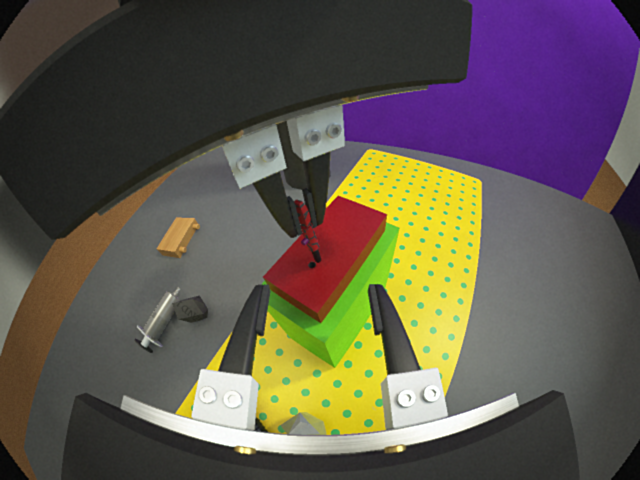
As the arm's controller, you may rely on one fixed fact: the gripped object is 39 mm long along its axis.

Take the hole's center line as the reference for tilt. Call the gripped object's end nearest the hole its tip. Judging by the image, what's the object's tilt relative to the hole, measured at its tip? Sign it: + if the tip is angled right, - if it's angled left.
5°
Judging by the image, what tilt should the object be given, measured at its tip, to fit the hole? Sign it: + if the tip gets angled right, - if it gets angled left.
-5°
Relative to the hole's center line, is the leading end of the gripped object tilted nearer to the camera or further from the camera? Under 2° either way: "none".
nearer
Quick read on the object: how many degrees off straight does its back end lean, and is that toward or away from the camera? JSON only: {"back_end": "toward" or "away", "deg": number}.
{"back_end": "away", "deg": 6}
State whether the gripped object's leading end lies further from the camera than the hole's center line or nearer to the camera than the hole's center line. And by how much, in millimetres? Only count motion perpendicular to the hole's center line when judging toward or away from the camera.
nearer, 0.9 mm
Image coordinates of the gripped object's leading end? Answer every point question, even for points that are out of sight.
(318, 260)
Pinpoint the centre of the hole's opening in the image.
(312, 264)
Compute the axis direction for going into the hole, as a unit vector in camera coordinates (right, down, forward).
[0.11, 0.63, 0.77]
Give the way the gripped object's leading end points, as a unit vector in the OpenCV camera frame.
[0.22, 0.68, 0.70]
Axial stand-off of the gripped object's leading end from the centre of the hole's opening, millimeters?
4.3 mm
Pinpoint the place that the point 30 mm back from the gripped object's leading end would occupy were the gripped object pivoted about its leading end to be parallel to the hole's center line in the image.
(310, 220)
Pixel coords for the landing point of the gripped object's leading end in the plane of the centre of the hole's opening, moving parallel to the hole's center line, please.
(319, 264)
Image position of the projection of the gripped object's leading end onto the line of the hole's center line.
(310, 260)
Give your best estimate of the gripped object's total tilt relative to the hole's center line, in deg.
8°
